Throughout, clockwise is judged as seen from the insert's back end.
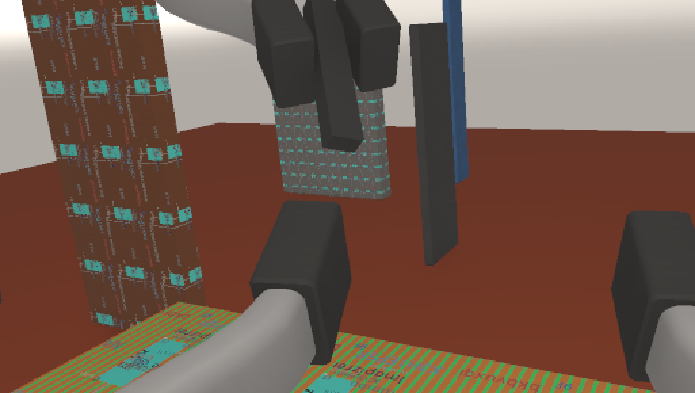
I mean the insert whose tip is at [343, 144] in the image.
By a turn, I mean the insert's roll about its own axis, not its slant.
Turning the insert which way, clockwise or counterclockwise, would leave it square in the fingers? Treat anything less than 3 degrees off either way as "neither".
clockwise
